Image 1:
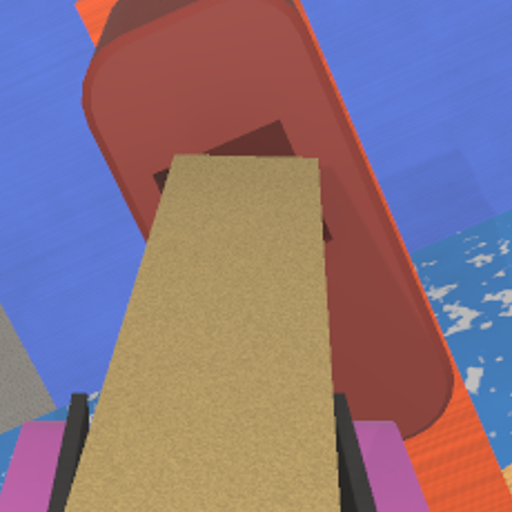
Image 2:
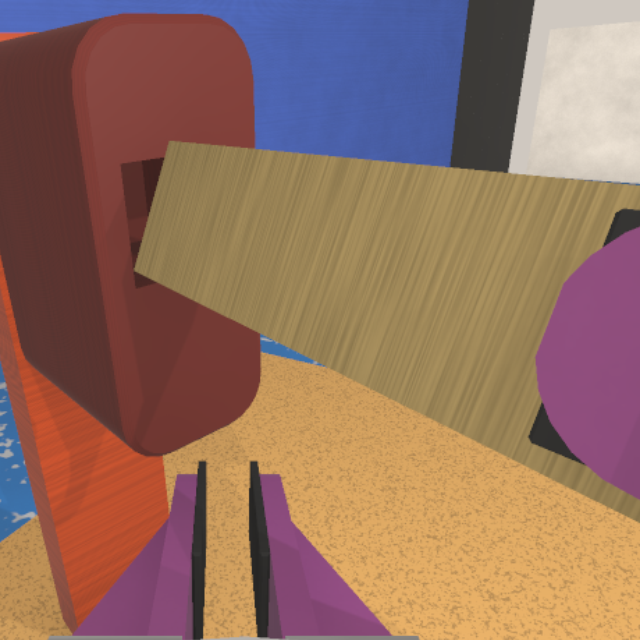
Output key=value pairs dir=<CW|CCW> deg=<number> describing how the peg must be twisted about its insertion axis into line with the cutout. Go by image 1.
dir=CCW deg=24

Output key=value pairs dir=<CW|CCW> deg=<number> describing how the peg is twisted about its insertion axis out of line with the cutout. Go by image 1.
dir=CW deg=24

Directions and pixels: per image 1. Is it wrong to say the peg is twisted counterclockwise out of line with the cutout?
Yes

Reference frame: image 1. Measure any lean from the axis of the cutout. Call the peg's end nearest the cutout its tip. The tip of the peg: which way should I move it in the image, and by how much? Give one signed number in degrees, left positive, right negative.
5°

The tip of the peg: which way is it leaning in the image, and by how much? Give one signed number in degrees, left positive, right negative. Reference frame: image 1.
-5°
